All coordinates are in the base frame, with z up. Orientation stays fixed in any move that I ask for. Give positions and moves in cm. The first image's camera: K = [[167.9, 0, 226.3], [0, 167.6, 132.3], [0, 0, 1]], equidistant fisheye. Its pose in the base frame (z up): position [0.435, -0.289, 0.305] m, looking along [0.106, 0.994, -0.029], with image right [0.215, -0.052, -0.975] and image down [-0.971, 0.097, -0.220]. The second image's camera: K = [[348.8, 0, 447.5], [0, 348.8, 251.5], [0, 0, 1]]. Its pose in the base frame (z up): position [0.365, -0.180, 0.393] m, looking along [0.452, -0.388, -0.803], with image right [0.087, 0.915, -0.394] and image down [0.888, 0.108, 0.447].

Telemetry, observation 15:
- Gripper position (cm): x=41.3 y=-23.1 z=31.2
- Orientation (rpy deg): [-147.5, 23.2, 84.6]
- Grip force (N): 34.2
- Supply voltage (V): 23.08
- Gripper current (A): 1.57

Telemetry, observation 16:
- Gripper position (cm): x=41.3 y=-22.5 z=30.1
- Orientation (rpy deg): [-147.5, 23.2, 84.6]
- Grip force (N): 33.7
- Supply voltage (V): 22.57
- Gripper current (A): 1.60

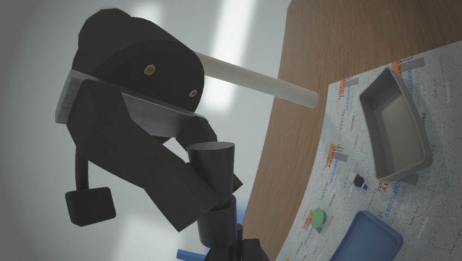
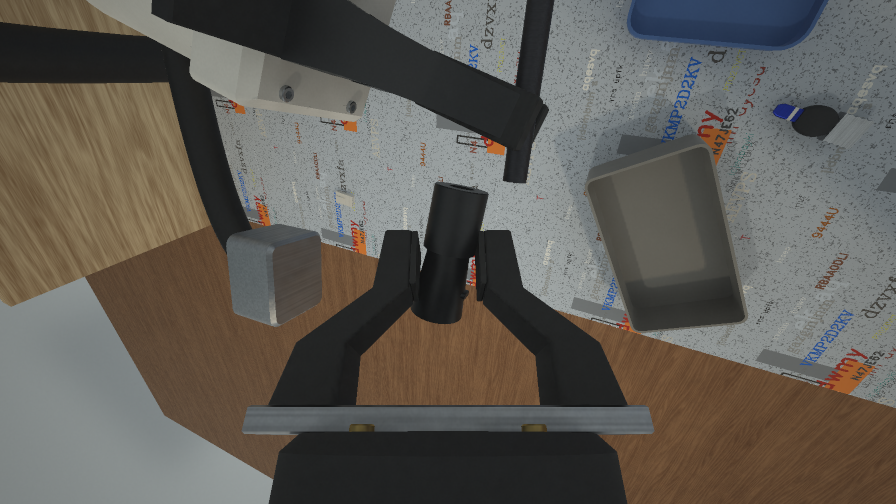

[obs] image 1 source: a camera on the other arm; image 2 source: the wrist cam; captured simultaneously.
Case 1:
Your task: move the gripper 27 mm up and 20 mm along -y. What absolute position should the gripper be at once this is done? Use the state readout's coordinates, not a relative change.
x=41.3 y=-24.5 z=32.8
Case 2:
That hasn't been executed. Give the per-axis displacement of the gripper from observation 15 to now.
x=0.0 y=0.6 z=-1.1
